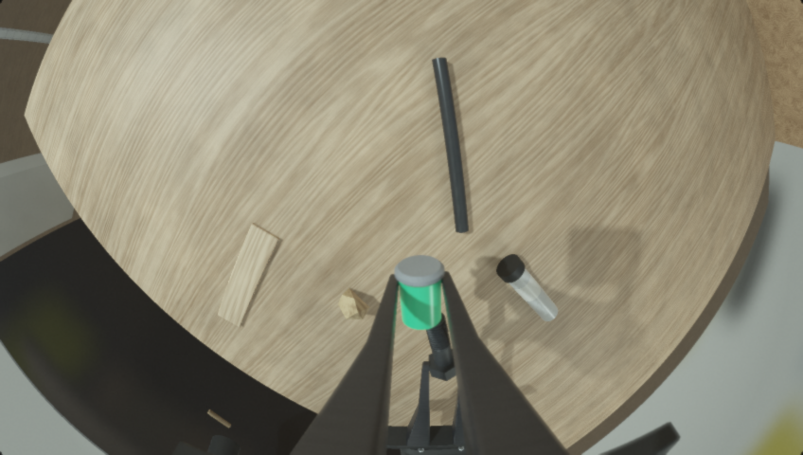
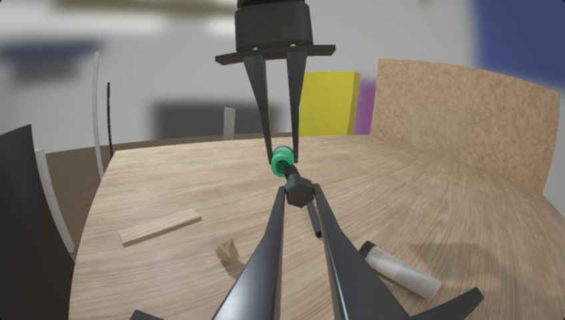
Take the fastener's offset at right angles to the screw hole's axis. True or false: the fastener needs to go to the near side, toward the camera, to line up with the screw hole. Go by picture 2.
True

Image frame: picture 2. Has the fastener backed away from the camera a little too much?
Yes

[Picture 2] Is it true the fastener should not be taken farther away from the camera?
Yes

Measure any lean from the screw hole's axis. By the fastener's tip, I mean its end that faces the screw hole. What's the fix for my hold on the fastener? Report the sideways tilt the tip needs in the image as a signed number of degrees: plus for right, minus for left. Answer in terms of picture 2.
9.4°

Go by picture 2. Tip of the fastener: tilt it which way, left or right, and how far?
9.4° to the right

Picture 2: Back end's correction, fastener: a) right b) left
b

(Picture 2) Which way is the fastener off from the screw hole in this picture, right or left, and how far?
Right, 6.9 mm
